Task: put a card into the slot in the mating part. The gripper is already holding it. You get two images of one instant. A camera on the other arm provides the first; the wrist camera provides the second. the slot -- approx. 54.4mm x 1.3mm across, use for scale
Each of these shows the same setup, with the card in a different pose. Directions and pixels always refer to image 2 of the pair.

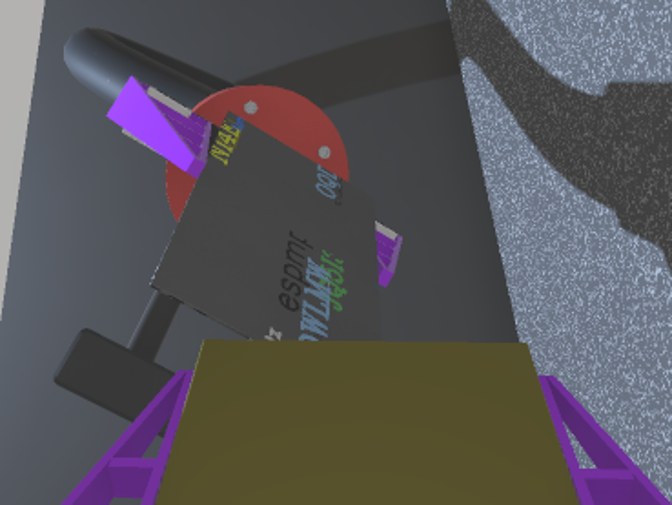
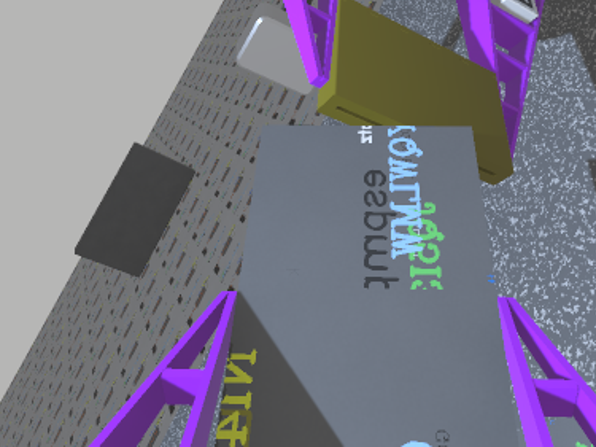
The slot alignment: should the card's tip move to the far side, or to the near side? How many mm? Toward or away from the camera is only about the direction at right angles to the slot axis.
10.7 mm to the far side
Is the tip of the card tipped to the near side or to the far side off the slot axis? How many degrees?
1° to the far side
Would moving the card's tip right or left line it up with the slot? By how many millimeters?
14.4 mm right
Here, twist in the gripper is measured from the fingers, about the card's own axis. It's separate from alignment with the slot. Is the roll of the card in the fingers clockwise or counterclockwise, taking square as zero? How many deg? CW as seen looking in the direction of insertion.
0°

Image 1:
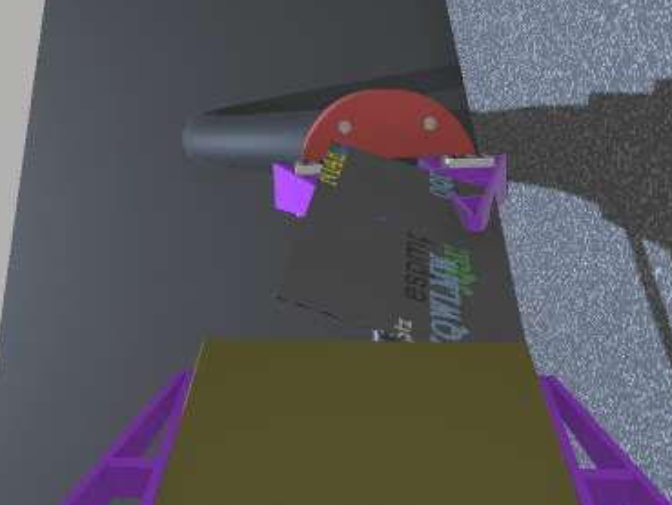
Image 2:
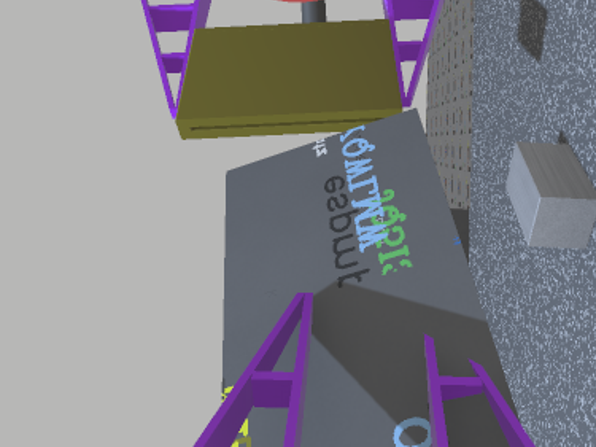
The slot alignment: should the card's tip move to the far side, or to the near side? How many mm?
1.7 mm to the far side
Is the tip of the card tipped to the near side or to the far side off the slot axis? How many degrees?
4° to the far side
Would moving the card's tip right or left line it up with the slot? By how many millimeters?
8.0 mm left
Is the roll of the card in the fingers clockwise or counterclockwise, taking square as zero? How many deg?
17° counterclockwise

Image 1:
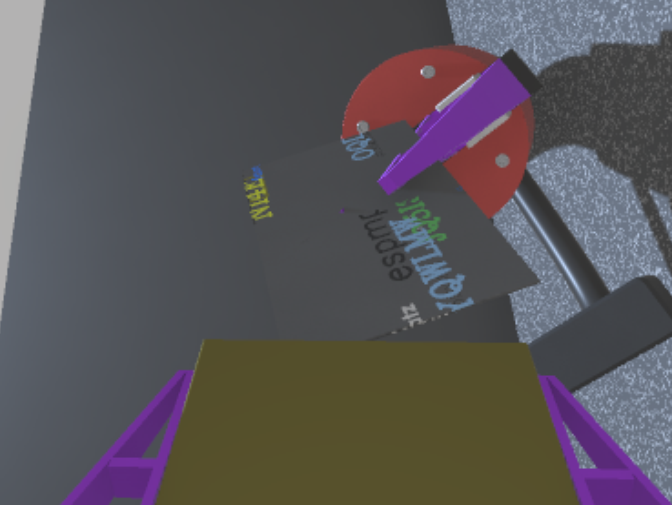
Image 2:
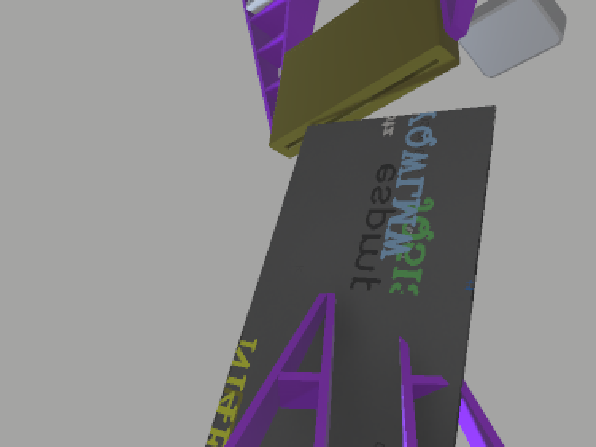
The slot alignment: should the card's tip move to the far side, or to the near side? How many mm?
5.5 mm to the far side
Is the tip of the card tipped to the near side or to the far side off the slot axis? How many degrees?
10° to the near side
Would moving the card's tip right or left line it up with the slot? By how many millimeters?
9.4 mm left
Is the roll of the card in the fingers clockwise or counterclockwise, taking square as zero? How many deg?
32° counterclockwise

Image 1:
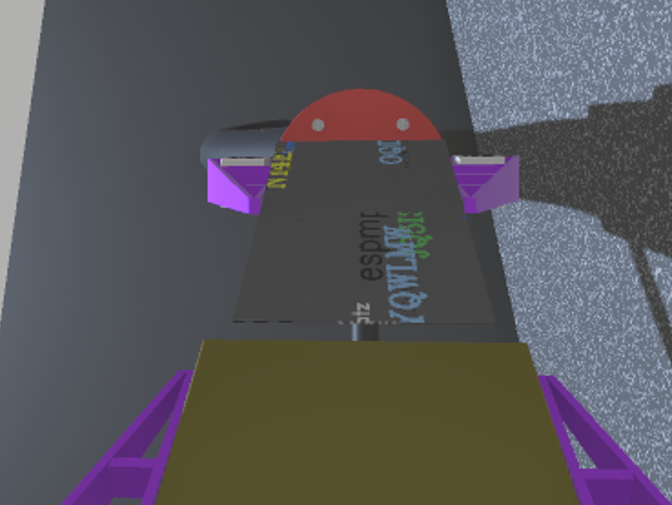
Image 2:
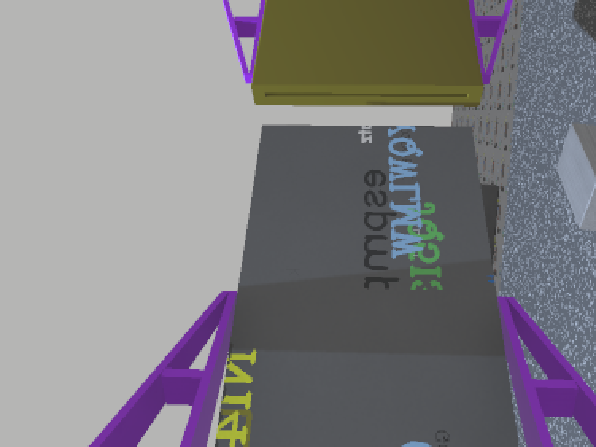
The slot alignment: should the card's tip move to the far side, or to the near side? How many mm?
0.0 mm
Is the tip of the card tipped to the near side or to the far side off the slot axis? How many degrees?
0°
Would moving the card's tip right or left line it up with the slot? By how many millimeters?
0.0 mm
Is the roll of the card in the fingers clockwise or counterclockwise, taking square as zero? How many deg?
0°
